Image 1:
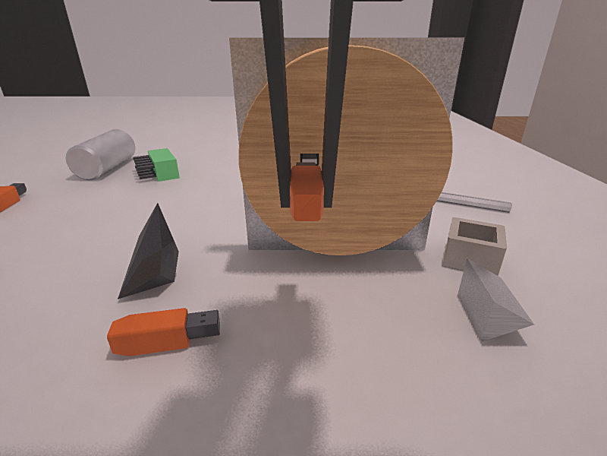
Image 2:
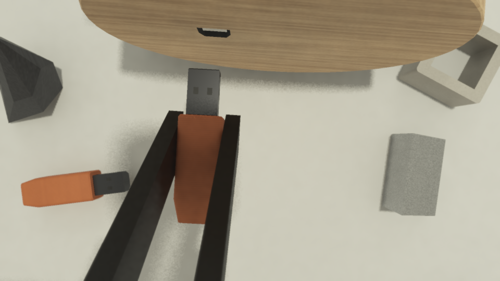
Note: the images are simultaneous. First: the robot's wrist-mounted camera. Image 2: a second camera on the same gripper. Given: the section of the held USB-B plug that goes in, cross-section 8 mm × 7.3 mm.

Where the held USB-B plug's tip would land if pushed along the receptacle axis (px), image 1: [305, 163]
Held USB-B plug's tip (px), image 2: [205, 71]
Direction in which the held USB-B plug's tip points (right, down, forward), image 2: [0.06, -1.00, 0.01]
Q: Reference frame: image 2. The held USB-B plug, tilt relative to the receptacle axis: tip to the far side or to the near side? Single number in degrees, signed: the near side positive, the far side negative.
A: -1
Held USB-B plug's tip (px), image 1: [305, 170]
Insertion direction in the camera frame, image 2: [0.07, -1.00, -0.01]
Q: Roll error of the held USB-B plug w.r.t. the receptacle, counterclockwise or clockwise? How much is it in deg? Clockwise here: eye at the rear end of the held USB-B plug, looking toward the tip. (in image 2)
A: 0°
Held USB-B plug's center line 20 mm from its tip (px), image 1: [306, 187]
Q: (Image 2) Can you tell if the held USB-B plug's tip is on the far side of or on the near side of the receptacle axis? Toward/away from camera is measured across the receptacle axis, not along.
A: Far side
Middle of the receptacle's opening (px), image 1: [309, 162]
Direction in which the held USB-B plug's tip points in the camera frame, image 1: [-0.01, -0.46, 0.89]
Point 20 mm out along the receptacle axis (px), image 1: [310, 177]
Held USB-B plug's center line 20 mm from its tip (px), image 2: [201, 146]
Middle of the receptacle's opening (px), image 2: [214, 33]
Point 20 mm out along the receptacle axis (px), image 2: [209, 108]
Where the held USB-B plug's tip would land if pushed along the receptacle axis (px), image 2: [208, 33]
